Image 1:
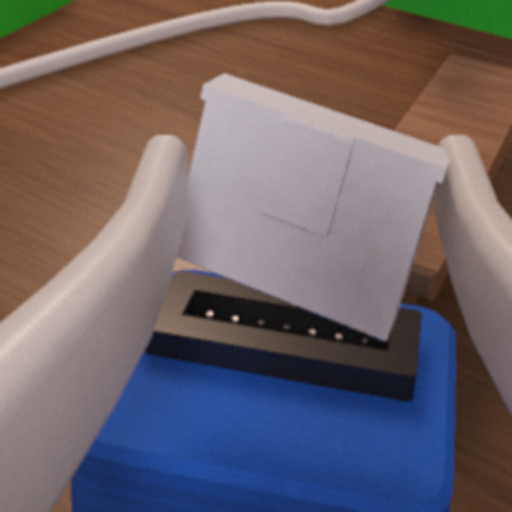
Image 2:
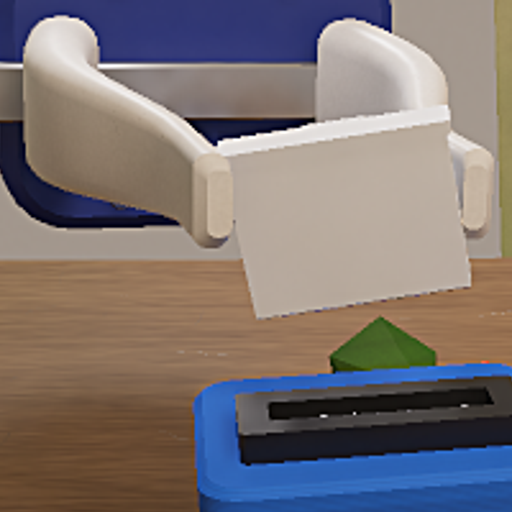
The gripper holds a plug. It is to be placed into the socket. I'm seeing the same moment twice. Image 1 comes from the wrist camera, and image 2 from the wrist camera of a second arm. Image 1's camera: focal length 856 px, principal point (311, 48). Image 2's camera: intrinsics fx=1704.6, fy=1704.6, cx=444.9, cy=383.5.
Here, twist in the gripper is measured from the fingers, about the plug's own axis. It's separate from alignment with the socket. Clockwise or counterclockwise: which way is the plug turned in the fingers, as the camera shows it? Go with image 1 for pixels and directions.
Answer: clockwise
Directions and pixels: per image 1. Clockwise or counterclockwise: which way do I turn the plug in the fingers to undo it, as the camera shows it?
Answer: counterclockwise
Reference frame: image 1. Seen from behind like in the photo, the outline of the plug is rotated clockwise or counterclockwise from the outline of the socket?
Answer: clockwise
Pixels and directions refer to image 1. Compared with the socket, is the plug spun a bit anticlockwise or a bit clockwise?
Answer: clockwise
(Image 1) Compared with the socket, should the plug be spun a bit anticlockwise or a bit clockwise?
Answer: anticlockwise
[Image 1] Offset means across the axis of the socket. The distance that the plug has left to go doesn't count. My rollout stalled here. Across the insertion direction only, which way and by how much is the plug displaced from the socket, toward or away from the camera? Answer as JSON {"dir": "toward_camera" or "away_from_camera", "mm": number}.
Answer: {"dir": "toward_camera", "mm": 11}
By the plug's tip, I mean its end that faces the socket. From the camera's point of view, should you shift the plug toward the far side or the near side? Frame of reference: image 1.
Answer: The far side
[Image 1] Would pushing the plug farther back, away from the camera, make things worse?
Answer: No
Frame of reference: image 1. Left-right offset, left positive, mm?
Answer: 1 mm
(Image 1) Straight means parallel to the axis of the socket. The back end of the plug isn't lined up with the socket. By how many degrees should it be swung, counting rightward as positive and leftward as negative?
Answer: -10°
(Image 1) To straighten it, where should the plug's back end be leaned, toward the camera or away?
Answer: It should be leaned toward the camera.
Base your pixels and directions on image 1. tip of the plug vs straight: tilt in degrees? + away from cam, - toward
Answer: -4°
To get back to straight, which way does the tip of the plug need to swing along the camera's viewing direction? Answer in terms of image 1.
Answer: Away from the camera
